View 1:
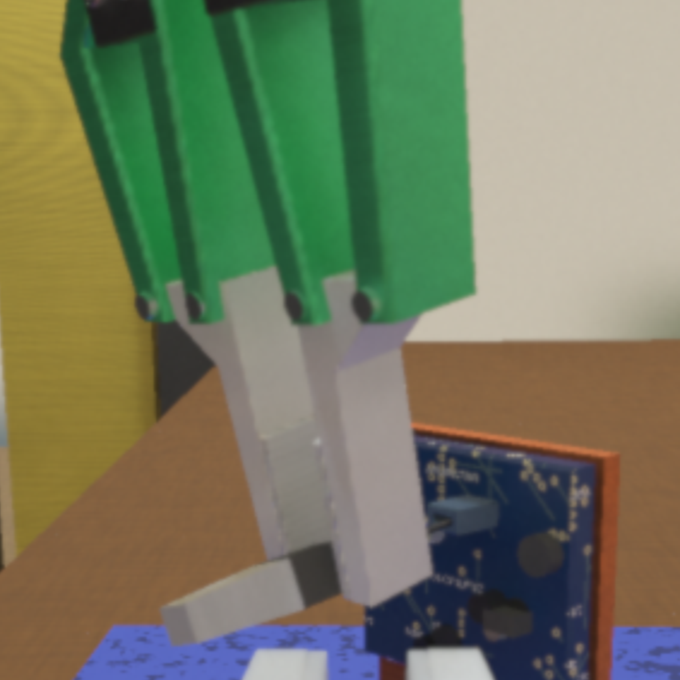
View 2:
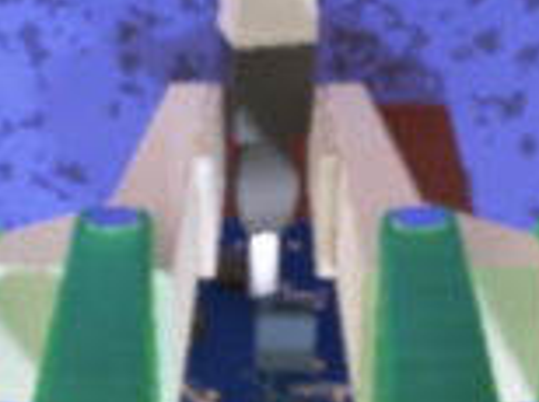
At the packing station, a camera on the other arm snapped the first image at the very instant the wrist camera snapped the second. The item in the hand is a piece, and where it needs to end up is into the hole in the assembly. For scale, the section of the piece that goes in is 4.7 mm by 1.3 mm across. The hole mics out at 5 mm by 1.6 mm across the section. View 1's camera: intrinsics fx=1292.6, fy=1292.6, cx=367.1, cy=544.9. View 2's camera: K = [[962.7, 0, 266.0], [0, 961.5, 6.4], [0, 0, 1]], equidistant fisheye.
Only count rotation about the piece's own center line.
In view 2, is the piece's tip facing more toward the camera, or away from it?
away
